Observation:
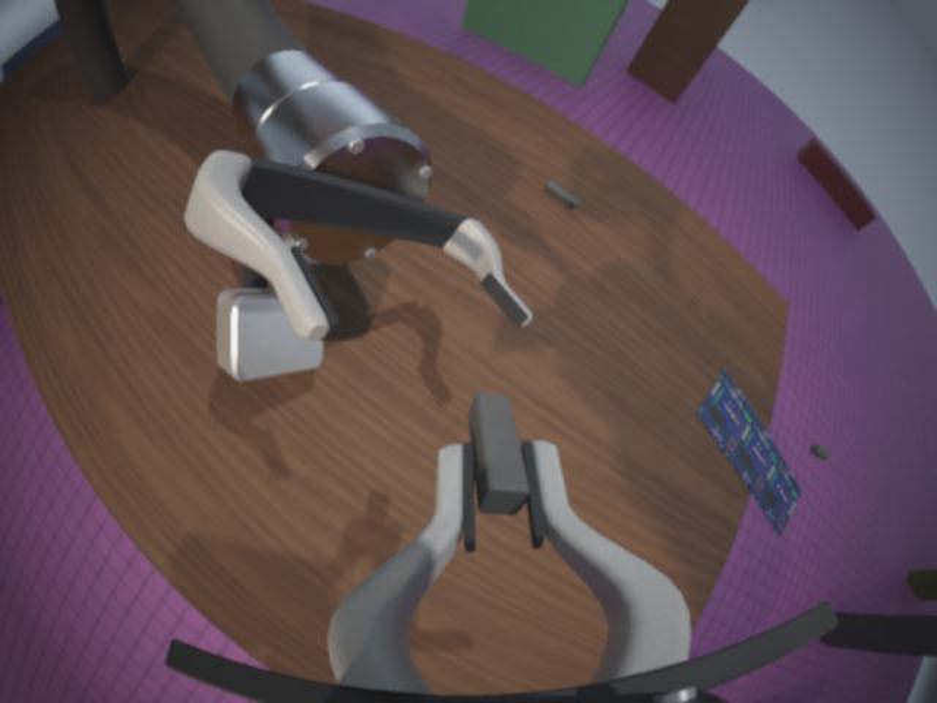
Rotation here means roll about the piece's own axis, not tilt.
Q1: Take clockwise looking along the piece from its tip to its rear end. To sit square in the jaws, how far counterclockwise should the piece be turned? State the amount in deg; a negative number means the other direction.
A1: -19
